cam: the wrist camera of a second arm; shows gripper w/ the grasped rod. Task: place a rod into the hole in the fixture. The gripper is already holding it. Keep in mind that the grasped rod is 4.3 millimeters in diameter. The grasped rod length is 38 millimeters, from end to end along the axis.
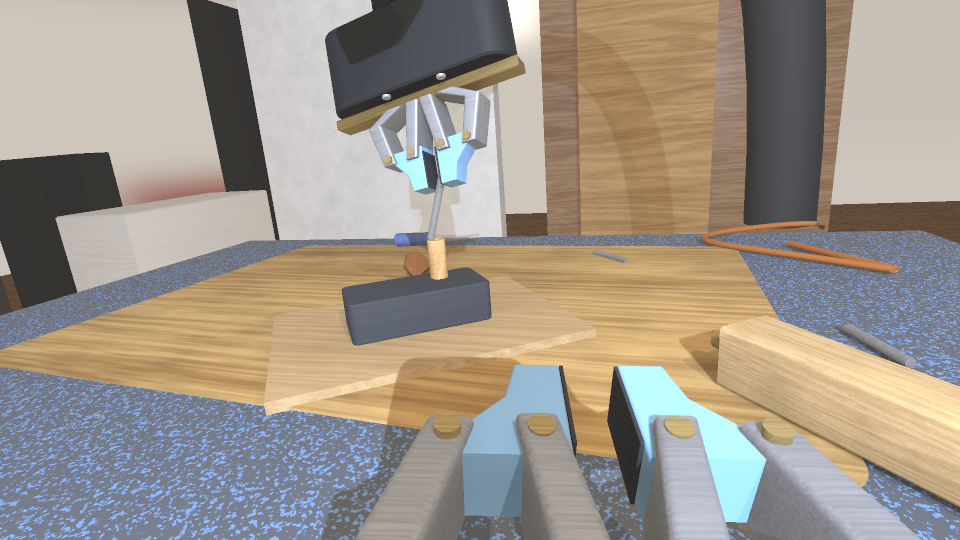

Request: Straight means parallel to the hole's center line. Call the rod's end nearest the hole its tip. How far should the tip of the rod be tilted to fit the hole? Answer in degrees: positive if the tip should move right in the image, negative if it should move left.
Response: +15.3°
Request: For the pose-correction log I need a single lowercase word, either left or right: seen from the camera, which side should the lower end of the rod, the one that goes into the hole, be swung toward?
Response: right
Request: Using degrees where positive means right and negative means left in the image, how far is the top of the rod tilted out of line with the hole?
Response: 15.3°
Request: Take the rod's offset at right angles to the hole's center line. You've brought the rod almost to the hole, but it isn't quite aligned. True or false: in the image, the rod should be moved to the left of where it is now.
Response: False
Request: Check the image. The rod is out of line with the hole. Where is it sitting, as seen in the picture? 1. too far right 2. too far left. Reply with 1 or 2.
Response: 2
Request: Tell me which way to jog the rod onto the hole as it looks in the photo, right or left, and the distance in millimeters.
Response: Right, 2.9 millimeters
